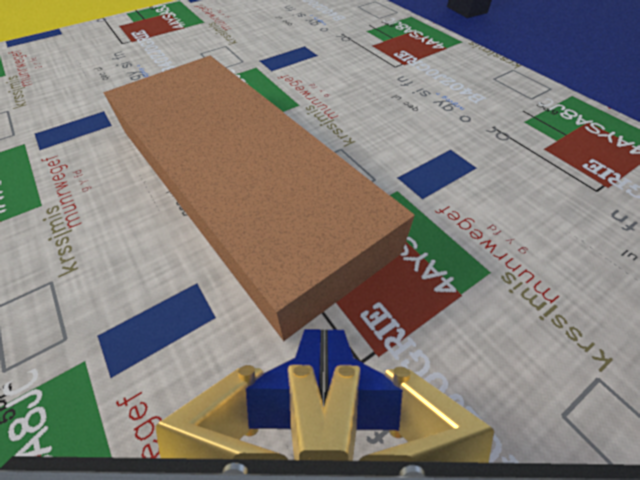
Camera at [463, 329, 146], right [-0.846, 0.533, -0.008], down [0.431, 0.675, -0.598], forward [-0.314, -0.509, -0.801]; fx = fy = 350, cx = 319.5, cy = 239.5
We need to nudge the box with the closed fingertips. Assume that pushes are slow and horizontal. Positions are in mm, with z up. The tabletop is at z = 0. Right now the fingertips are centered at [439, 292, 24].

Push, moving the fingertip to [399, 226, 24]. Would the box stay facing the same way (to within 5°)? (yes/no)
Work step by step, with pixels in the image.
The push goes from [324, 346] to [320, 189].
In the image, it goes mostly up.
The center of mass is at [238, 164]. Projected to the push's height, it's at [234, 151].
The push's line passes right of the center of mass.
Pushing up, right of the center of mass, turns it counterclockwise.
Answer: no
